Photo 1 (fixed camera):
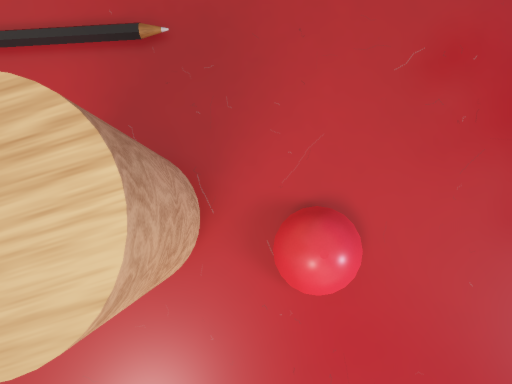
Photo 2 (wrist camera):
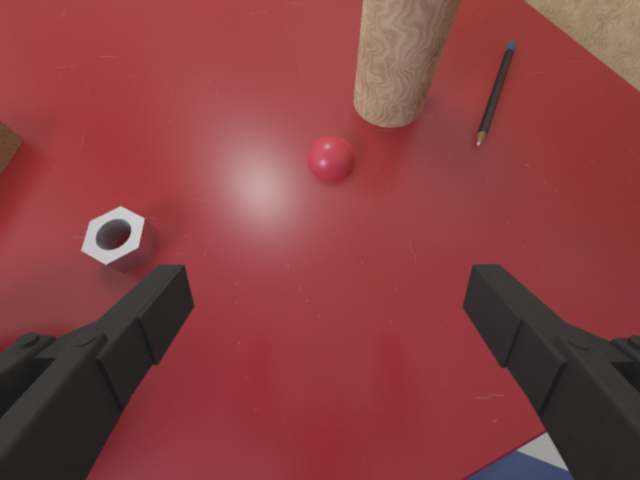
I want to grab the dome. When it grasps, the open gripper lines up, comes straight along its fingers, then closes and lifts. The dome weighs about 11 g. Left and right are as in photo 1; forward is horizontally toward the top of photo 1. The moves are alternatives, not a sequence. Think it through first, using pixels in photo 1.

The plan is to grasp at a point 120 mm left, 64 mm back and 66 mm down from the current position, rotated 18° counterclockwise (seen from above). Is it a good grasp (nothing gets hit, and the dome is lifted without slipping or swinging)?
Open fingertips: (227, 173) and (422, 360)
Their height above the table: 24 mm
Way in: clear.
The fingers overlap it by 5 mm from their tips.
They meet a corner or a slope.
That's too steep for friction to hold.
Answer: No.

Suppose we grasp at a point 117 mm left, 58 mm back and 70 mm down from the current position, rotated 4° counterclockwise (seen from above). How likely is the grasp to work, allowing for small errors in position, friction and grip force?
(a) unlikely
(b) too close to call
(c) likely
Open fingertips: (257, 141) and (401, 362)
Their height above the table: 20 mm
Way in: clear.
The fingers overlap it by 5 mm from their tips.
They meet a corner or a slope.
That's too steep for friction to hold.
Answer: a
